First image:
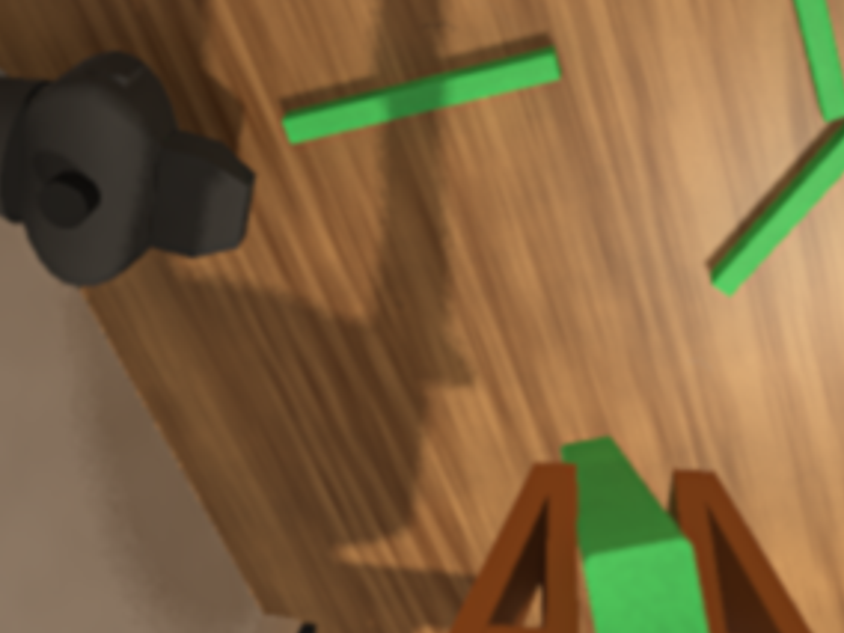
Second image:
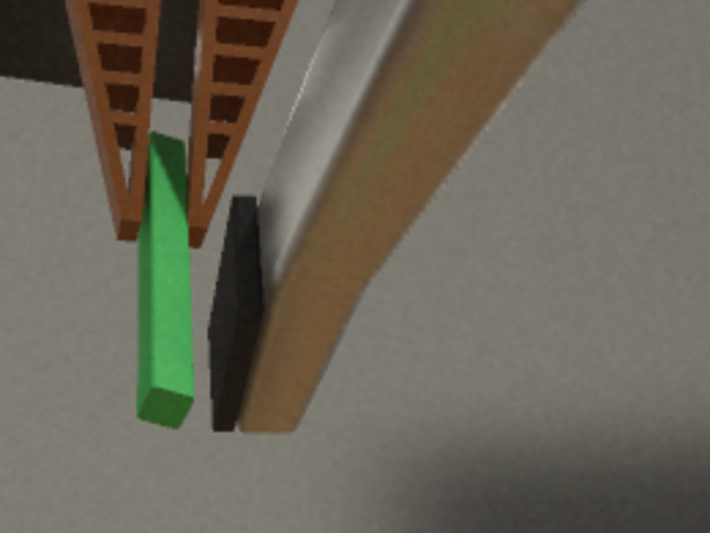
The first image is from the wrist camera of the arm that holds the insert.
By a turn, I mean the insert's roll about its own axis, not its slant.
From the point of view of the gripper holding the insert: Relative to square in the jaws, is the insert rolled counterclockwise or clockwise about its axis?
counterclockwise
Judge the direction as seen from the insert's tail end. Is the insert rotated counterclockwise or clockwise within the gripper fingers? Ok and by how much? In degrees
14 deg counterclockwise
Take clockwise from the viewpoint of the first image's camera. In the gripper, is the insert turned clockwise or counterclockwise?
counterclockwise
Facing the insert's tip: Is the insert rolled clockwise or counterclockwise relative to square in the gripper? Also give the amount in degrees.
14 deg clockwise
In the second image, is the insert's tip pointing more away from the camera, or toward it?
toward
